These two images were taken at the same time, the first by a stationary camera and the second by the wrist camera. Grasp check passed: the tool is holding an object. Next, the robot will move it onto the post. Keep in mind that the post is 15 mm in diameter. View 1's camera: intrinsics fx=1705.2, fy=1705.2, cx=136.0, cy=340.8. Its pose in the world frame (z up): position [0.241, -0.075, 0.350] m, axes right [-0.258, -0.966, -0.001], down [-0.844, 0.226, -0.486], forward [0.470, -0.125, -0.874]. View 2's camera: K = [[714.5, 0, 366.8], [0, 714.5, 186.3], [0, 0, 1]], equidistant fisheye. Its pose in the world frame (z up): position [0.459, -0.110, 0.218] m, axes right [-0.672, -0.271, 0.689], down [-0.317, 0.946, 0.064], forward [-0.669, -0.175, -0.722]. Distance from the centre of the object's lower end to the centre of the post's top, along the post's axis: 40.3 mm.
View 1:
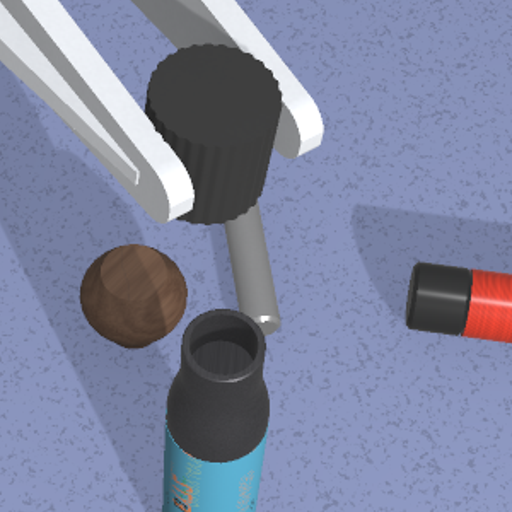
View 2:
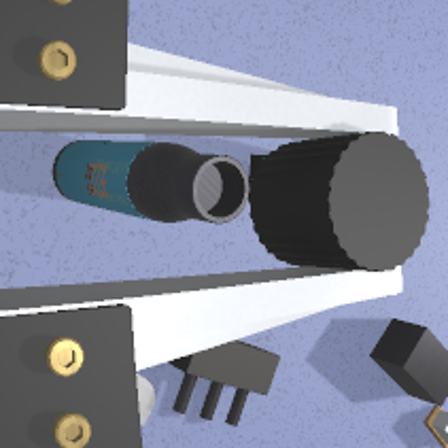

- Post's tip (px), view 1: [223, 344]
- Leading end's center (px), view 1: [201, 173]
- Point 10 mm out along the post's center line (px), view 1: [226, 316]
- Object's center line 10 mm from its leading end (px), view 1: [208, 133]
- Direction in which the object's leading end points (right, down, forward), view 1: [-0.08, 0.54, 0.84]
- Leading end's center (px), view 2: [300, 203]
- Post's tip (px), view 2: [221, 189]
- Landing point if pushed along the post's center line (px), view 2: [181, 187]
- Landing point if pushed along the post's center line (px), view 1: [193, 302]

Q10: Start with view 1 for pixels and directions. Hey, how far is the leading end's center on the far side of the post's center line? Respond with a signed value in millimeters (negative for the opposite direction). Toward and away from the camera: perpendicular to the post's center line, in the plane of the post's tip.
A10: 8.1

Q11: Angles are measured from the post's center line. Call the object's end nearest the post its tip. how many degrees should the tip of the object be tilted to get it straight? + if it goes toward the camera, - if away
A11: -4°

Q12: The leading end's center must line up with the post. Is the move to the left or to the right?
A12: Right

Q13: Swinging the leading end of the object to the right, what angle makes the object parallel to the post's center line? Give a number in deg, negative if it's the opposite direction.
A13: 4

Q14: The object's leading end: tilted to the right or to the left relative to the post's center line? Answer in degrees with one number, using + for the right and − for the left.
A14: -4

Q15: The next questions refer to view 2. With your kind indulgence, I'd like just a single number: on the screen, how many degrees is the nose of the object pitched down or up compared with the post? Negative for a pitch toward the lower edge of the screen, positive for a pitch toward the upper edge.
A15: -6°

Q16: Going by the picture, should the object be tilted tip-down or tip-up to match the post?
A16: tip-up
